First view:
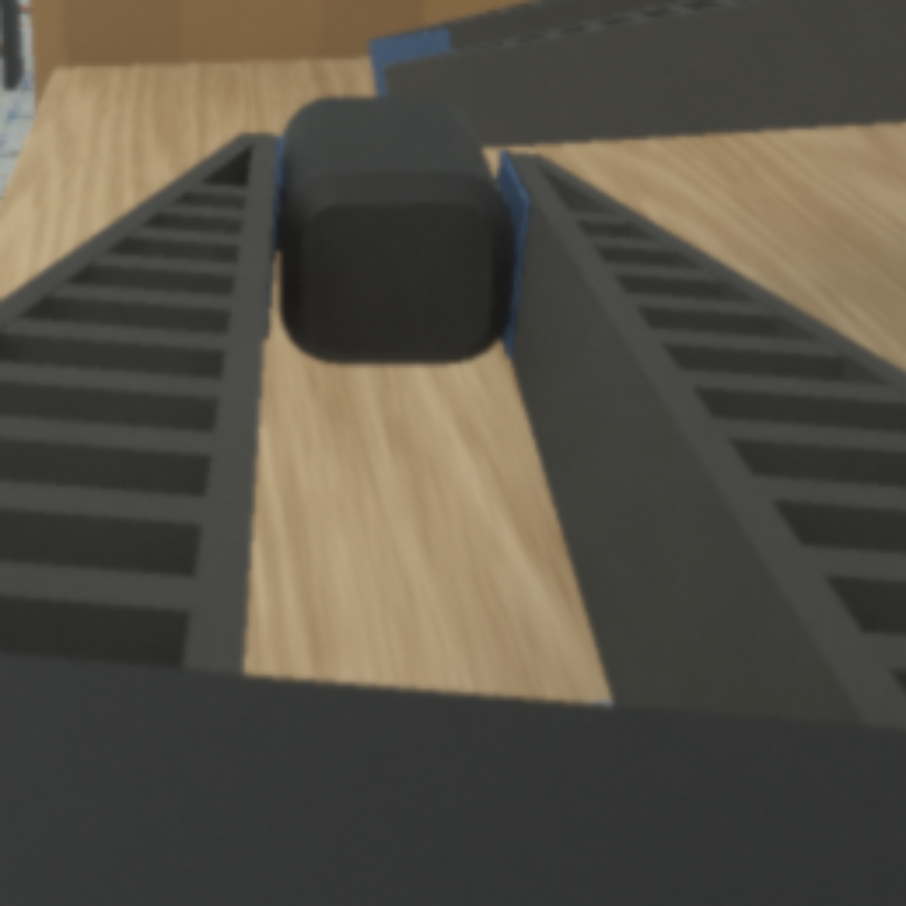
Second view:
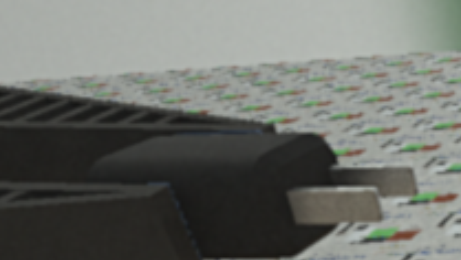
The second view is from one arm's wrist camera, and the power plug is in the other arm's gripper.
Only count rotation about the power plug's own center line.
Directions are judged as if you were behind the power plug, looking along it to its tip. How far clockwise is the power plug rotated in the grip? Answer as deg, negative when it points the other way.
-5

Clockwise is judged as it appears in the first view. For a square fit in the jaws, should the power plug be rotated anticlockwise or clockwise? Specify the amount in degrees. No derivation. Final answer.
5 degrees clockwise
